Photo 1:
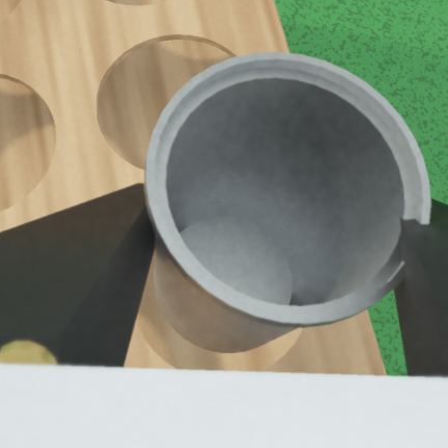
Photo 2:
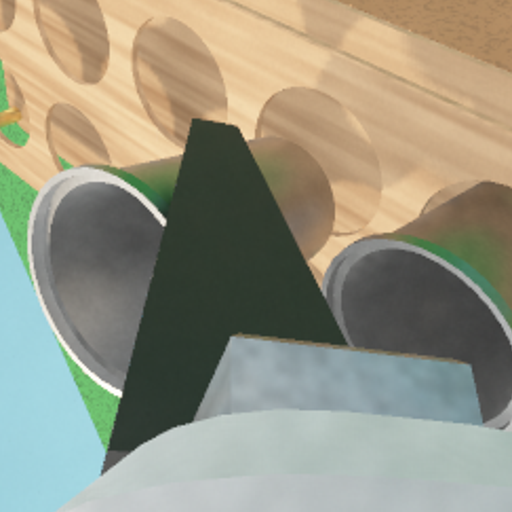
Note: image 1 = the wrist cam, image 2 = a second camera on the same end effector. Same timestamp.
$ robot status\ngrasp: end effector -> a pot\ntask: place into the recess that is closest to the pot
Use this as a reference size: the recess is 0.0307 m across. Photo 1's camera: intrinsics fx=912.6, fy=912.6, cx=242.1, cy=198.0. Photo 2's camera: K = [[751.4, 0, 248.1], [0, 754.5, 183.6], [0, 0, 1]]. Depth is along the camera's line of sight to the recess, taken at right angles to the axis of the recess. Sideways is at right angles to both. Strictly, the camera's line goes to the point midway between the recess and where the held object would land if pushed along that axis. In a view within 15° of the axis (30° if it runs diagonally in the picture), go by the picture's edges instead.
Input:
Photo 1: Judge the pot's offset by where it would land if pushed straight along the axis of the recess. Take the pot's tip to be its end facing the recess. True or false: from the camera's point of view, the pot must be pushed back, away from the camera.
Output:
True

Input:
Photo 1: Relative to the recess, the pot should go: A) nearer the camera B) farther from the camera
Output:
B

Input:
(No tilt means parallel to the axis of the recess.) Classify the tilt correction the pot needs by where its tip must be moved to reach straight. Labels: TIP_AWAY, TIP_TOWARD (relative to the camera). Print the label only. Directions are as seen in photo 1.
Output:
TIP_TOWARD

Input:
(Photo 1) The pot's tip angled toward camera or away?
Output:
away

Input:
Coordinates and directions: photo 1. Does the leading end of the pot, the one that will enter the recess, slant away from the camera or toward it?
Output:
away

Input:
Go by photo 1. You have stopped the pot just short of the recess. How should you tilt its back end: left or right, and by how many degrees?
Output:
Left, 11°

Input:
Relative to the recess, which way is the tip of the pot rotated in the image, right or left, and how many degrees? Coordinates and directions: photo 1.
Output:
Left, 11 degrees

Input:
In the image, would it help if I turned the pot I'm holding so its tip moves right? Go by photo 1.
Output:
Yes

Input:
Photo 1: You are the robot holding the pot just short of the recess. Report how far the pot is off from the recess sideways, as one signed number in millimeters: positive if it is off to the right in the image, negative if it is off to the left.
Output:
+0.8 mm

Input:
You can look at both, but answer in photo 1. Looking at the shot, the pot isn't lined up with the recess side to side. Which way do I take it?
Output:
Left

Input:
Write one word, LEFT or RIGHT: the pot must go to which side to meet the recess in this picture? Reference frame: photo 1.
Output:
LEFT
